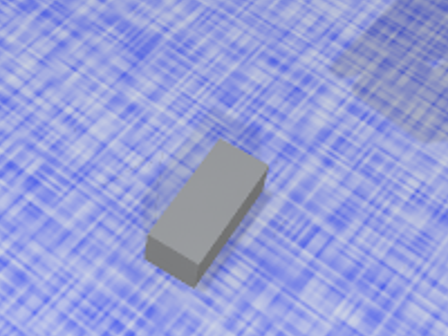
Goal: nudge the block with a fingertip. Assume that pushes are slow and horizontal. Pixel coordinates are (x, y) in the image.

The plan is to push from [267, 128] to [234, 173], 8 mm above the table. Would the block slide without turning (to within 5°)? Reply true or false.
true
